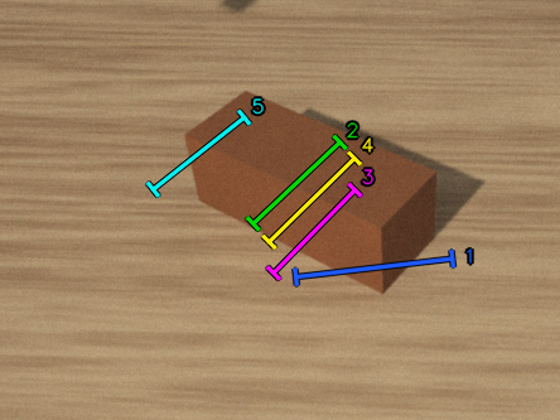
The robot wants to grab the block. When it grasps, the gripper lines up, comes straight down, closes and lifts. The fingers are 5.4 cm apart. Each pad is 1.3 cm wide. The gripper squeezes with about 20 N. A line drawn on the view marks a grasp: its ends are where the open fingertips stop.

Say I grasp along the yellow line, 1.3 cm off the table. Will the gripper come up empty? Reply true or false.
false
